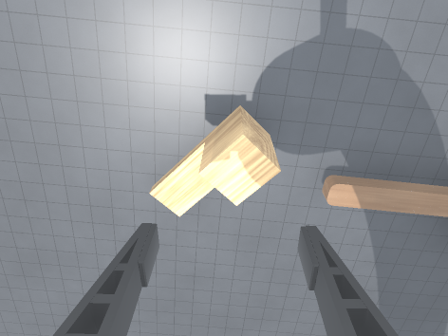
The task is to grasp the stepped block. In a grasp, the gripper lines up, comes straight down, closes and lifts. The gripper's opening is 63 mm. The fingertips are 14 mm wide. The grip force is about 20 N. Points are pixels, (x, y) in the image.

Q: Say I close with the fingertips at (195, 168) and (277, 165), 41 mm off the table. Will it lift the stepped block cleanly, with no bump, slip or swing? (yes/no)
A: no
